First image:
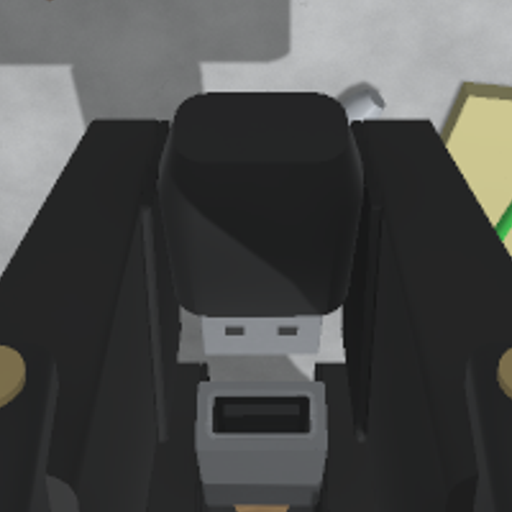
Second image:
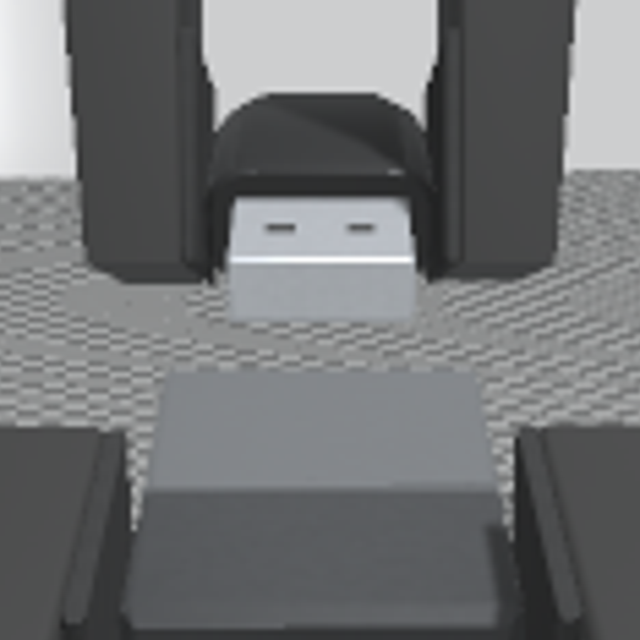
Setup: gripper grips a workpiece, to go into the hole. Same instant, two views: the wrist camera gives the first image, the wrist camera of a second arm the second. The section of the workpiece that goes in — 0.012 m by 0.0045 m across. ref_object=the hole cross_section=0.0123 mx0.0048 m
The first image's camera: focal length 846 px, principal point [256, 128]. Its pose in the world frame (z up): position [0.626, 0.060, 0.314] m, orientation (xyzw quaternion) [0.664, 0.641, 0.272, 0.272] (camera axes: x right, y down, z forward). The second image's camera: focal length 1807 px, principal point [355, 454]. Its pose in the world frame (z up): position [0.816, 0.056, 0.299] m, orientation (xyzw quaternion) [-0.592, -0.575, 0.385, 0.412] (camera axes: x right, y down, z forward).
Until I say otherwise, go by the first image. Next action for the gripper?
It's lined up and straight, so slide it straight in.
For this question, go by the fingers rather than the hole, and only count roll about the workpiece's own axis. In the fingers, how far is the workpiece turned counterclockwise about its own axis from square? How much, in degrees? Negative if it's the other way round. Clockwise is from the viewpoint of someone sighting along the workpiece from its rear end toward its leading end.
0
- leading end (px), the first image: [261, 335]
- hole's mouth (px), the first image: [261, 414]
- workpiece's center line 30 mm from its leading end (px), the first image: [260, 164]
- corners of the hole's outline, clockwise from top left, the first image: [213, 396], [309, 396], [310, 433], [212, 433]
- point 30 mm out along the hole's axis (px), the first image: [261, 301]
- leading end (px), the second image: [321, 291]
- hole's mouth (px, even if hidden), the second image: [321, 446]
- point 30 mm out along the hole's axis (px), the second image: [321, 250]
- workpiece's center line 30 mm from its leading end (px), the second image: [320, 151]
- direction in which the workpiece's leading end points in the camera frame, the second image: [0.02, 0.45, -0.89]
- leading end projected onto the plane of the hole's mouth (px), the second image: [321, 446]
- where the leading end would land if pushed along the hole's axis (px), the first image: [261, 414]
